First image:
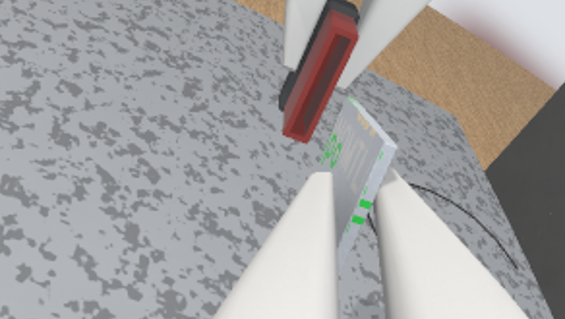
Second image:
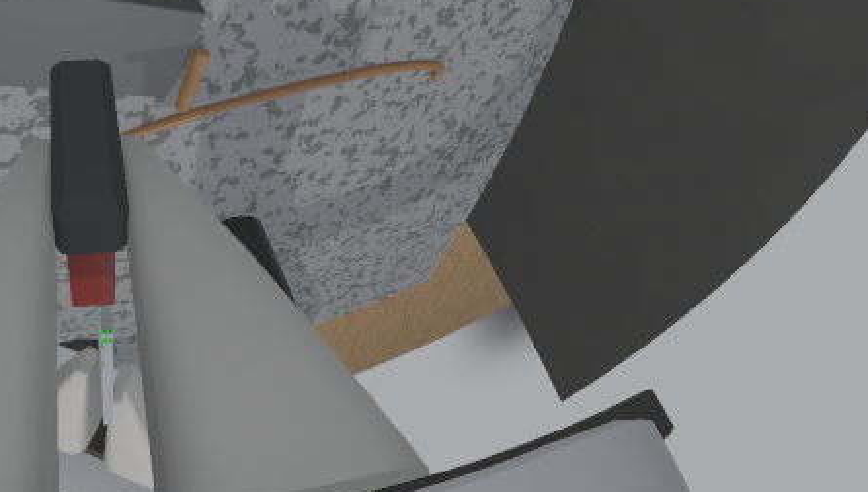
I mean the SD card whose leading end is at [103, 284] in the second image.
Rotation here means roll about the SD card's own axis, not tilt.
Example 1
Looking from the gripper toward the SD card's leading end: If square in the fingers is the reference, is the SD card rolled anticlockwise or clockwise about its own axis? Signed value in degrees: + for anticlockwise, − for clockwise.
-27
